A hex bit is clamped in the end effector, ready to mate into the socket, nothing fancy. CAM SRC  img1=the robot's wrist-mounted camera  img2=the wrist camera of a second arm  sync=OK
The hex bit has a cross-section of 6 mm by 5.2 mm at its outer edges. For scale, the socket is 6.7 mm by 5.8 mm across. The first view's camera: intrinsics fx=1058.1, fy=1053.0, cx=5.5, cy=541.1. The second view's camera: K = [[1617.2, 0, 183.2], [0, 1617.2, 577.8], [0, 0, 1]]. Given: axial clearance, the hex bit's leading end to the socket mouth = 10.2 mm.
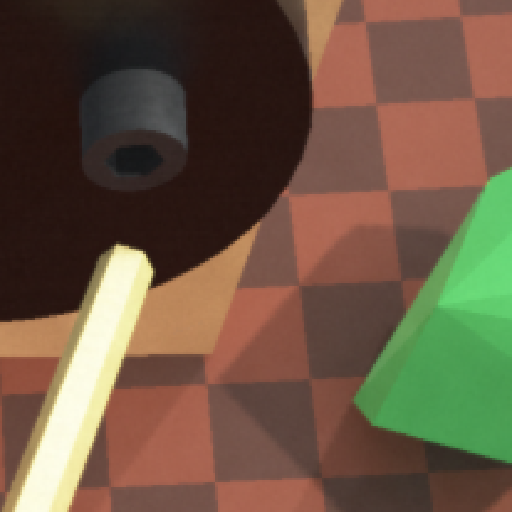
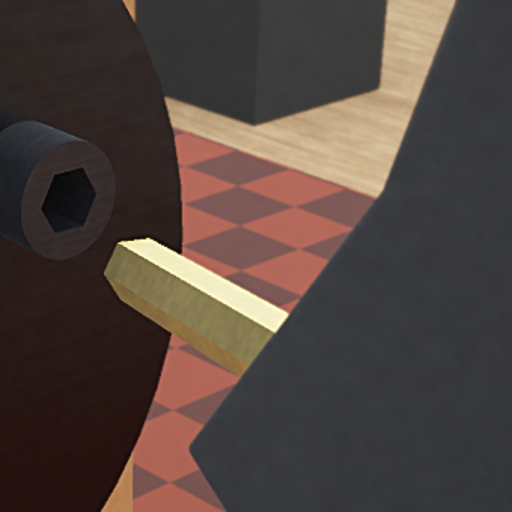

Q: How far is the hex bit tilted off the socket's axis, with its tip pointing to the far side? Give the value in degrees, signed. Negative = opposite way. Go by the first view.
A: +11
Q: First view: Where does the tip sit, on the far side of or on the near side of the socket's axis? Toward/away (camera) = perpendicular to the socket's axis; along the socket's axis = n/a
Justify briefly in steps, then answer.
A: The first view: tip at (127, 261), socket at (134, 161)
The second view: tip at (133, 268), socket at (69, 201)
Let g be the gap along the axis, d the offset away from the first view's camera, and s the offset to the right in the first view
s ≈ -1.0 mm
In the first view it looks 10.3 mm out along the axis: 0.84 g + 0.55 d = 10.3
In the second view it looks 3.2 mm across the axis (down is positive): 0.81 d - 0.59 s = 3.2
Solving: g = 10.2 mm, d = 3.2 mm
Answer: Far side
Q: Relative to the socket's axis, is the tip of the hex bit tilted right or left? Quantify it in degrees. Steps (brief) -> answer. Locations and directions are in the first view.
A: Tip at (127, 261)
20 mm back along its center line: (71, 412)
If it were straight, that would be at (132, 434)
The difference has a component of 59.7 px left
At about 9.7 px/mm, that's 59.7 / 9.7 = 6.2 mm
Its rear end leans asin(6.2 / 20) = 18° that way, so its tip points right
Answer: Right, 18 deg
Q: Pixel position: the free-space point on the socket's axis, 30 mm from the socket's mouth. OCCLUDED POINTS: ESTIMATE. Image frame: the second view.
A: (296, 302)
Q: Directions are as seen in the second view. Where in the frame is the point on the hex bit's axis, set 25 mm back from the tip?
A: (248, 337)
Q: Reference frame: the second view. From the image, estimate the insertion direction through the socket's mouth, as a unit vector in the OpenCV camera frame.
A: [-0.67, -0.42, 0.61]
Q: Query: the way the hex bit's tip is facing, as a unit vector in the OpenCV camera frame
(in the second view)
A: [-0.38, -0.38, 0.84]
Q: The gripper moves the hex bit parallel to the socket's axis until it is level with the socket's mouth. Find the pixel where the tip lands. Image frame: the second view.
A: (63, 235)
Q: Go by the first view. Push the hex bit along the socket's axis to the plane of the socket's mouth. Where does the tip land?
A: (125, 178)
